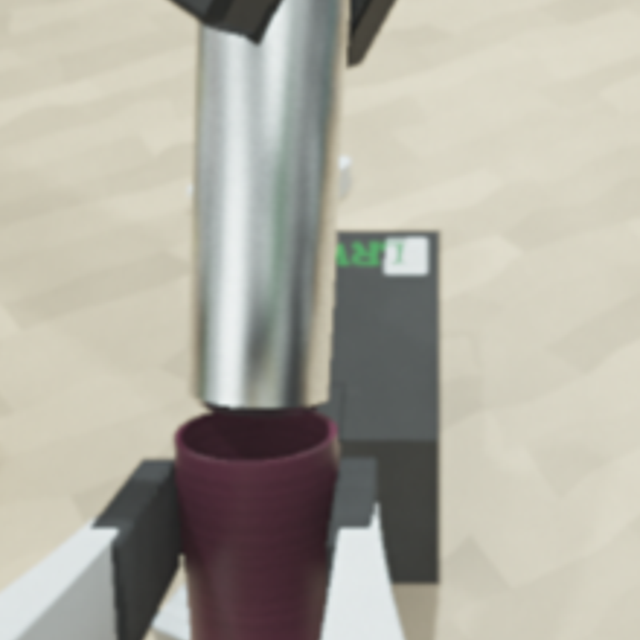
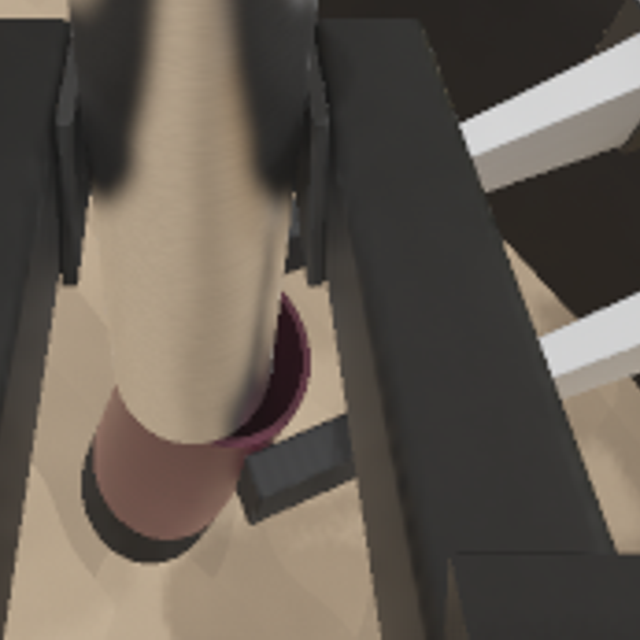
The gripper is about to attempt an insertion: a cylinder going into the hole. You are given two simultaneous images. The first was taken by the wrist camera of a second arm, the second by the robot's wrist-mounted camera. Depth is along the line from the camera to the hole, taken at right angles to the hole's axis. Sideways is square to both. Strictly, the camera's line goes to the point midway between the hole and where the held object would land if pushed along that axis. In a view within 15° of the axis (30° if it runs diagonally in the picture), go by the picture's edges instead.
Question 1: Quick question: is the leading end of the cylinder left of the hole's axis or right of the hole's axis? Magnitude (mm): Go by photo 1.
0 mm
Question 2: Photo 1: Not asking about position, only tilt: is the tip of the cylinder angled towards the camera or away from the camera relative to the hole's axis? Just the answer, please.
Towards
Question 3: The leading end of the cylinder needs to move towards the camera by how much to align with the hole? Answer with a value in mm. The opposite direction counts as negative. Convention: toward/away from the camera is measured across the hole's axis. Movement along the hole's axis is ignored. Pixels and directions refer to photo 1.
6
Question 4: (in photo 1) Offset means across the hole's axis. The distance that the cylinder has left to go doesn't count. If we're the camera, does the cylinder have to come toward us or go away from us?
toward us
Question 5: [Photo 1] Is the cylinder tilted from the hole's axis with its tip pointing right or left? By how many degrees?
Left, 5°
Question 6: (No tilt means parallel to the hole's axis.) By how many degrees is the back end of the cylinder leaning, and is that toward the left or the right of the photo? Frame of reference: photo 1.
5°, toward the right.
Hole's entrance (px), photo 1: (255, 432)
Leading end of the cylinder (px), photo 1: (256, 405)
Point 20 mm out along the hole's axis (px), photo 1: (249, 312)
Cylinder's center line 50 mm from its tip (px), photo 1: (269, 93)
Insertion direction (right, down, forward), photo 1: [0.01, 0.93, 0.37]
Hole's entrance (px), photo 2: (225, 349)
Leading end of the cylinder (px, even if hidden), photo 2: (192, 360)
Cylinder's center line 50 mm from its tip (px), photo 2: (192, 211)
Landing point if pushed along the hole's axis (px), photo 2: (189, 366)
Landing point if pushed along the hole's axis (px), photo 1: (257, 418)
